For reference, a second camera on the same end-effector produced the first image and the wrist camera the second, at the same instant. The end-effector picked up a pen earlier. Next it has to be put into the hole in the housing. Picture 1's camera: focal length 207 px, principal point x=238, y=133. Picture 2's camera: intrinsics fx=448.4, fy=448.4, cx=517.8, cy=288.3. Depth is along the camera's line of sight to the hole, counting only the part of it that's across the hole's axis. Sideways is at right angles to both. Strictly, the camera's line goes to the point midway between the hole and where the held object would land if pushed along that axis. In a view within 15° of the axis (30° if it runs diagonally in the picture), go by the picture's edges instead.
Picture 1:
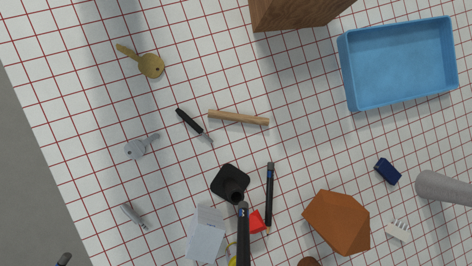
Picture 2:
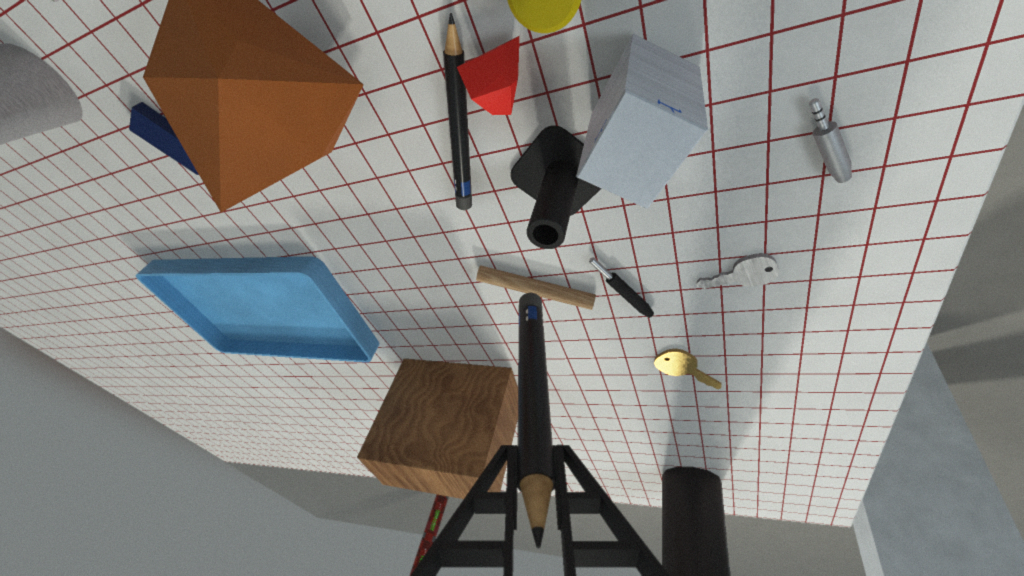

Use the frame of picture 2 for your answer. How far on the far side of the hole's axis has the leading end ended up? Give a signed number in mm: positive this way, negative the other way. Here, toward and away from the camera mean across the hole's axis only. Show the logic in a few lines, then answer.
Picture 2: leading end at x=530, y=301, hole at x=545, y=234
Picture 1: leading end at x=243, y=204, hole at x=236, y=197
Let g be the gap along the axis, d the offset away from picture 2's camera, and s the offset to the right in picture 2
s ≈ 1.3 mm
In picture 2 it looks 26.4 mm out along the axis: 0.65 g + 0.76 d = 26.4
In picture 1 it looks 8.1 mm out along the axis: 0.37 g - 0.74 d - 0.56 s = 8.1
Solving: g = 34.4 mm, d = 5.3 mm
Answer: 5.3
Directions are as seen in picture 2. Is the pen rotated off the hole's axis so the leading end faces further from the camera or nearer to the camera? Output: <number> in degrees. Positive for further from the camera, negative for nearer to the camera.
19
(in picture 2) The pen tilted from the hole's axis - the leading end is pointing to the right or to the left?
left
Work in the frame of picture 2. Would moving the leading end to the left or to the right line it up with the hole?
left
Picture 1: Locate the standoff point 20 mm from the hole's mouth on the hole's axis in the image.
x=240, y=204
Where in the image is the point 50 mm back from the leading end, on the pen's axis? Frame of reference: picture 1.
x=243, y=255
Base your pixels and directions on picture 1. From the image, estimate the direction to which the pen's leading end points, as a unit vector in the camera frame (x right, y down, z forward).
[0.02, -0.32, 0.95]
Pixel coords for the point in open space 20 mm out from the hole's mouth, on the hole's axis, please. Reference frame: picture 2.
x=536, y=266
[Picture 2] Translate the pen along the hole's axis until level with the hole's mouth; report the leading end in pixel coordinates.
x=545, y=244
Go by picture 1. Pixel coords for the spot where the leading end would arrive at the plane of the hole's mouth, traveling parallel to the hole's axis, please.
x=236, y=191
